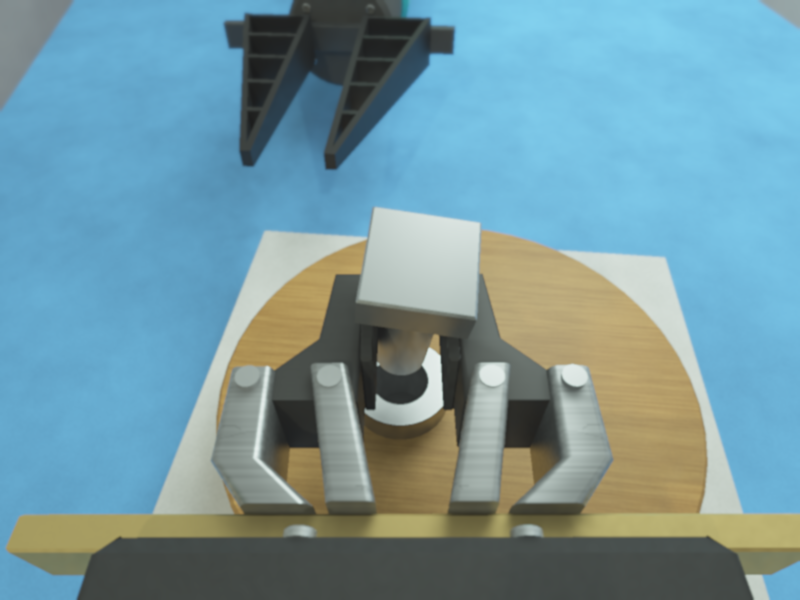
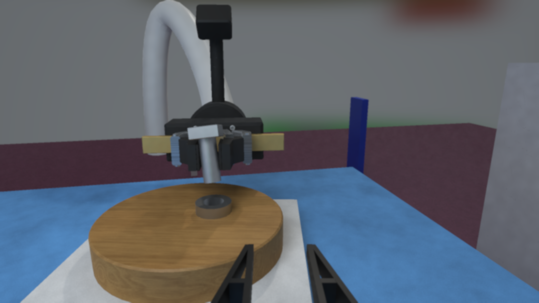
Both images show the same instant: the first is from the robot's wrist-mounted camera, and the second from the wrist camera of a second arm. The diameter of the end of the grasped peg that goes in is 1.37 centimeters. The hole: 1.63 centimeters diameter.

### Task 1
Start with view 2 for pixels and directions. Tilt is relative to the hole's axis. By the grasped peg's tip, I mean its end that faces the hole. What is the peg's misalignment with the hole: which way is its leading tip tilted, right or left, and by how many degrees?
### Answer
Right, 5 degrees

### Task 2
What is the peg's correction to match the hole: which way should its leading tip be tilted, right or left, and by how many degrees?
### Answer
Left, 5 degrees

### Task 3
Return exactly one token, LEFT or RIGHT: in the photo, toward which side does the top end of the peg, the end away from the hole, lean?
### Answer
LEFT

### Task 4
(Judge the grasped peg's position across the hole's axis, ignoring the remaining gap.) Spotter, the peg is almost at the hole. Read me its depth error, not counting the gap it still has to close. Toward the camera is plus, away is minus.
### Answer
-1 mm

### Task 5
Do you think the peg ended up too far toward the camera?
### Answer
No

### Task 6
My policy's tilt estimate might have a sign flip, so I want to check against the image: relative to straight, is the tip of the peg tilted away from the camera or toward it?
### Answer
The tip is tilted toward the camera.

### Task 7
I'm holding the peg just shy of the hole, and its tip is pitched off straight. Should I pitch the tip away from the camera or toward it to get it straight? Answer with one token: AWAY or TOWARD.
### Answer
AWAY

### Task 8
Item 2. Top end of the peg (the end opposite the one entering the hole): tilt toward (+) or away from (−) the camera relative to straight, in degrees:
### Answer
-13°
